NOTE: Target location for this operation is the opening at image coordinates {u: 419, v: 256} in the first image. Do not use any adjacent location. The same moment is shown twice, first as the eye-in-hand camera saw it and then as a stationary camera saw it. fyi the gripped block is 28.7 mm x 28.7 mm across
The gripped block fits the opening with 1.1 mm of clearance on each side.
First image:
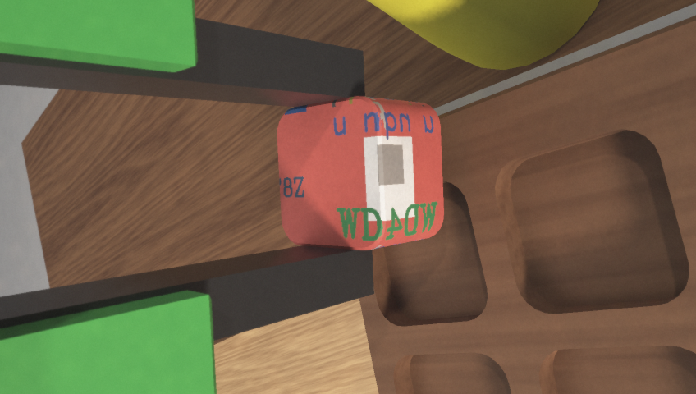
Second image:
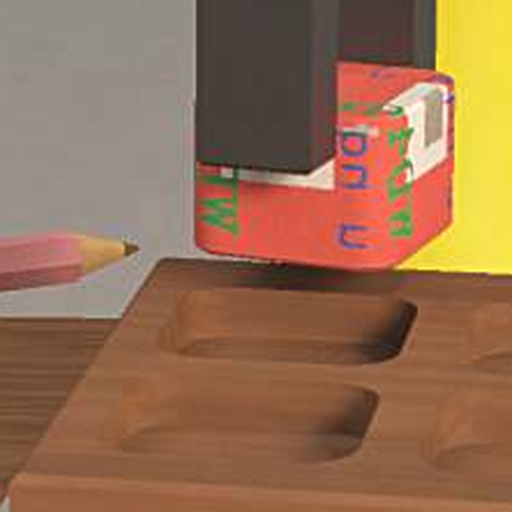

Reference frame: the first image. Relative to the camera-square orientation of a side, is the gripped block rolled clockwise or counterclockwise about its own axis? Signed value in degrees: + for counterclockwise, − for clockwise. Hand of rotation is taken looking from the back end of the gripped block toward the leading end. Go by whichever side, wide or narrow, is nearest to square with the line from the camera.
0

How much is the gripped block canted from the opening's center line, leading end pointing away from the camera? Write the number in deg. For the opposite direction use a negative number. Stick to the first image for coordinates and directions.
0

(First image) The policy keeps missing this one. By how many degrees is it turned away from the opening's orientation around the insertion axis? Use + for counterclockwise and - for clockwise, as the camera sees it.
-12°

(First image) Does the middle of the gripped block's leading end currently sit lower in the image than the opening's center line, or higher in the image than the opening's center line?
higher

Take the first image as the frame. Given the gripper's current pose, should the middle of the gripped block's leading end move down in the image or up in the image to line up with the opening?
down
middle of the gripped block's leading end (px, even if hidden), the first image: [389, 172]
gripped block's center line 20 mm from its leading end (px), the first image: [325, 175]
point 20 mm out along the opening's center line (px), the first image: [361, 270]
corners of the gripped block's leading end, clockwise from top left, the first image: [341, 116], [438, 102], [444, 236], [346, 231]
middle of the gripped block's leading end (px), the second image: [323, 236]
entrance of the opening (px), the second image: [287, 325]
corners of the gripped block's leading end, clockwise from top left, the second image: [186, 251], [263, 200], [458, 220], [387, 274]
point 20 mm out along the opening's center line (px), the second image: [288, 173]
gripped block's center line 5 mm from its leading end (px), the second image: [324, 199]
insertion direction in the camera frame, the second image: [0.02, 0.96, 0.27]
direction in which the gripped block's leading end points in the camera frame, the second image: [0.02, 0.96, 0.27]
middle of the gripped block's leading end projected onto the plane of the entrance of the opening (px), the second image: [323, 283]
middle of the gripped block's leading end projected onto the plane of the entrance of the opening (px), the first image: [406, 171]
